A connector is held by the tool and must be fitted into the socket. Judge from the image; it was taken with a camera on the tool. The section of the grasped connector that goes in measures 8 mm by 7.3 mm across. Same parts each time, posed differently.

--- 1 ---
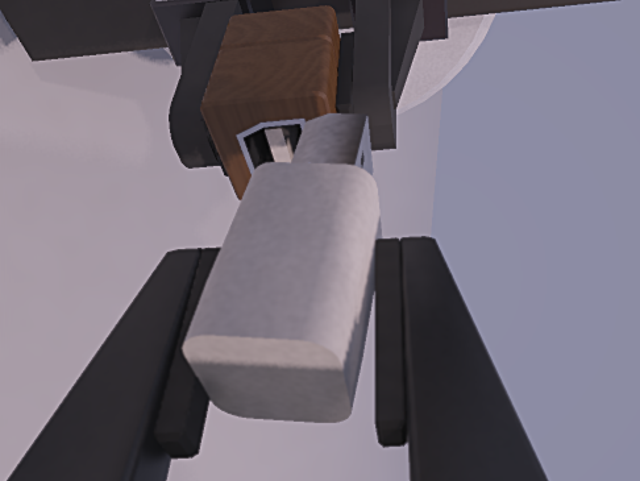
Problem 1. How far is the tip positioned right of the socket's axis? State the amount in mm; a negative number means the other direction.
+7.3
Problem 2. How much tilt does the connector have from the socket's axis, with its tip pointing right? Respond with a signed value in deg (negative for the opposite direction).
+8

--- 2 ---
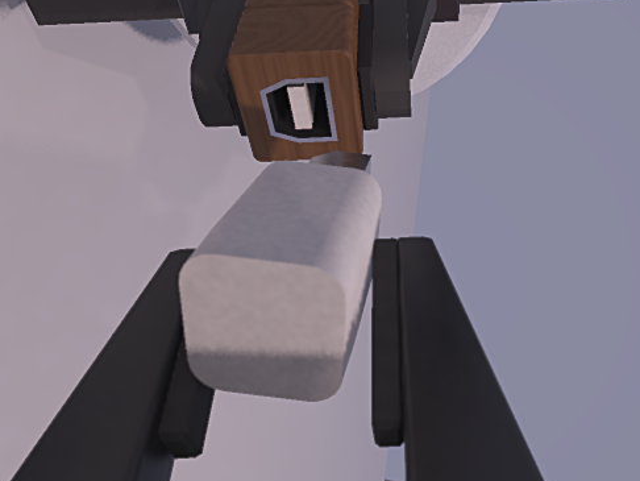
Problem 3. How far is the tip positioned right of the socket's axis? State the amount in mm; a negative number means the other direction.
+6.2
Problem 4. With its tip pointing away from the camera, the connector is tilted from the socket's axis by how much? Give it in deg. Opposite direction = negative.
+18
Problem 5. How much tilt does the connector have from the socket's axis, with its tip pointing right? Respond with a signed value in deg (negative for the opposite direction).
+10

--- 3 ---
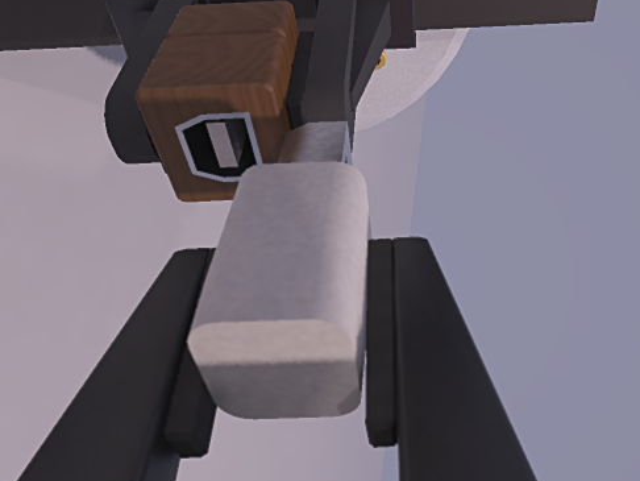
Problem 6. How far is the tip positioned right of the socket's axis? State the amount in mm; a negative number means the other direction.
+11.4
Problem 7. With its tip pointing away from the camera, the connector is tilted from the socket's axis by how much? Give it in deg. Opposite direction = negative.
+2
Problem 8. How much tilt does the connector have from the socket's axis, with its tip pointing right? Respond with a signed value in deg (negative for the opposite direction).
+3
